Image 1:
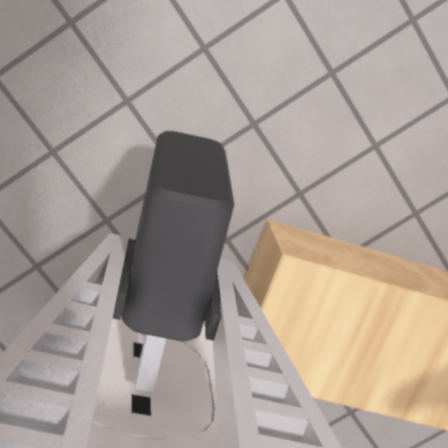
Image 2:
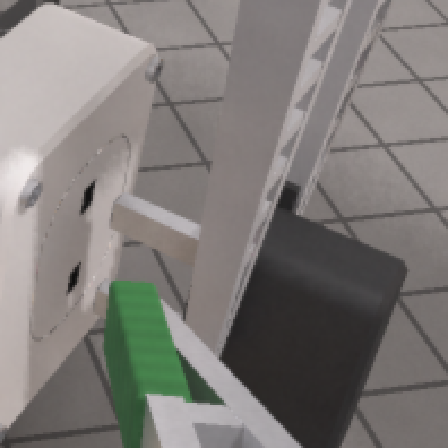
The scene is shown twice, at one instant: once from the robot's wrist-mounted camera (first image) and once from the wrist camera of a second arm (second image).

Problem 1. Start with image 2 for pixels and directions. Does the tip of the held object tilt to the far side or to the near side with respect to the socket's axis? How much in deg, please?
Near side, 1 degree
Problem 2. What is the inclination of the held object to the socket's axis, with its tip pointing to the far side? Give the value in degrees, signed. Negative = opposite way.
-1
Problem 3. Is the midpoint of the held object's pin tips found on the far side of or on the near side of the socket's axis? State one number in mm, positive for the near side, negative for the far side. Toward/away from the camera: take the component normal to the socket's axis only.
0.1
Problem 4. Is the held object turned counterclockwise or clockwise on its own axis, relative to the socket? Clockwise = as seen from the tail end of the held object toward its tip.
Clockwise
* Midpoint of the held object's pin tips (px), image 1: (147, 356)
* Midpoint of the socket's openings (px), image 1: (141, 376)
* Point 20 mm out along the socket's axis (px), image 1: (161, 304)
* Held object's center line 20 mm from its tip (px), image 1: (164, 282)
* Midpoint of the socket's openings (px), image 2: (80, 239)
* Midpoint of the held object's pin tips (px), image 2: (106, 252)
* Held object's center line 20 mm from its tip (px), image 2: (203, 299)
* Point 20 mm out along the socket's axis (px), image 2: (174, 287)
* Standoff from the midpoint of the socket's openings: 5.6 mm
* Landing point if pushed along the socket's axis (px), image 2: (80, 239)
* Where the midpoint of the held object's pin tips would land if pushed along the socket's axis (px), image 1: (141, 376)
